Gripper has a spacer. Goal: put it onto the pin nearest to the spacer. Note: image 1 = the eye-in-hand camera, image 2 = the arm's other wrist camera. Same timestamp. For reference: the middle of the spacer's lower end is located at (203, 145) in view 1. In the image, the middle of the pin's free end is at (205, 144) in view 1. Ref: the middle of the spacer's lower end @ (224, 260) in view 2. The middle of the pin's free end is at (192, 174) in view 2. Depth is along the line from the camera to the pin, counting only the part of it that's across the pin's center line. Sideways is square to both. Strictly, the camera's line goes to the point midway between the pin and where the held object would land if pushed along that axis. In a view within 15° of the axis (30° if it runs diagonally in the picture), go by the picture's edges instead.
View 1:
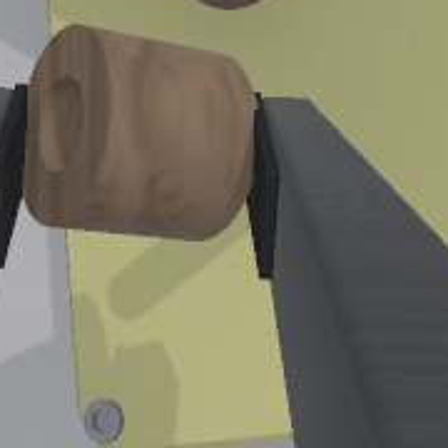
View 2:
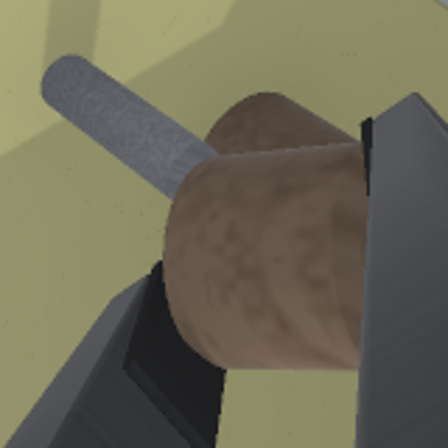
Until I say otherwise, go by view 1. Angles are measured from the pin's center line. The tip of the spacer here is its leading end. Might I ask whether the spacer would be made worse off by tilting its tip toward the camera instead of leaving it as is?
Yes

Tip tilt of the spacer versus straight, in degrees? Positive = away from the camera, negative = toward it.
-29°

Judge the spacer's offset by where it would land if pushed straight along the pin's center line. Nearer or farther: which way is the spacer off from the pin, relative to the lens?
Nearer

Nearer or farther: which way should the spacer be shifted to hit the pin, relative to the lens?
Farther

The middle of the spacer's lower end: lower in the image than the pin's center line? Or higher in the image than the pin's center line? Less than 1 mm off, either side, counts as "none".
none
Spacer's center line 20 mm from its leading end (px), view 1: (60, 123)
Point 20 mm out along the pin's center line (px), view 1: (143, 113)
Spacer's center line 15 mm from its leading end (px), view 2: (343, 255)
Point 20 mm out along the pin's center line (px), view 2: (302, 254)
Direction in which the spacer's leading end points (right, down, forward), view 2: [-0.85, 0.13, 0.51]
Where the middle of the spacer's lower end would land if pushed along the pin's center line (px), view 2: (151, 203)
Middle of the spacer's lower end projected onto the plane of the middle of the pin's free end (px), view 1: (243, 165)
